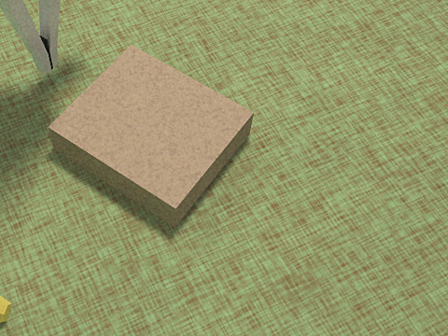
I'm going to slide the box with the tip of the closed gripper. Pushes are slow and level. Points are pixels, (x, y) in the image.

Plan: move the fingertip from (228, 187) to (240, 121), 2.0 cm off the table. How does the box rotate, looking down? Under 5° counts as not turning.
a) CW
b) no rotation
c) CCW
c
